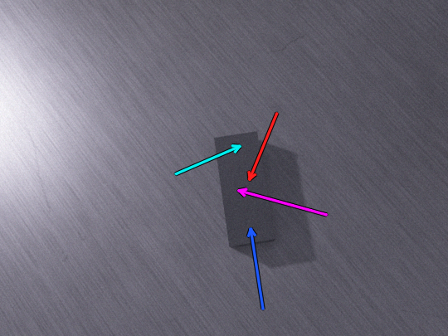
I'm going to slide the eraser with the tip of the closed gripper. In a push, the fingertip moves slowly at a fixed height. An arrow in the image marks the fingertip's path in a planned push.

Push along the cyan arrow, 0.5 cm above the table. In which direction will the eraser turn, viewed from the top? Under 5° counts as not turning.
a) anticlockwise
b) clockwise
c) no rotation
b

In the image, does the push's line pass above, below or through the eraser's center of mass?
Above it

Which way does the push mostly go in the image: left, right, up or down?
right

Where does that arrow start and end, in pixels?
From (175, 173) to (239, 146)
